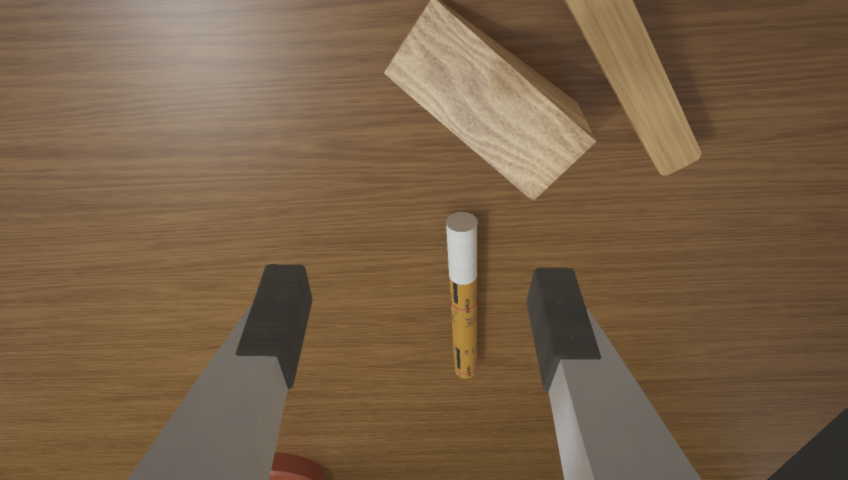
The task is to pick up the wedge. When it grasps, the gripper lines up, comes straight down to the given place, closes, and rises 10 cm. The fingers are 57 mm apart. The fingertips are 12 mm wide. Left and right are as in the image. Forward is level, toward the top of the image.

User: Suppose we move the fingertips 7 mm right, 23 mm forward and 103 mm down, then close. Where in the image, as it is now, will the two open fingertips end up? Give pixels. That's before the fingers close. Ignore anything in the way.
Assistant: [366, 42] and [515, 45]

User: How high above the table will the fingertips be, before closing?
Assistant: 12 mm

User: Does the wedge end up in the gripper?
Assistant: No.
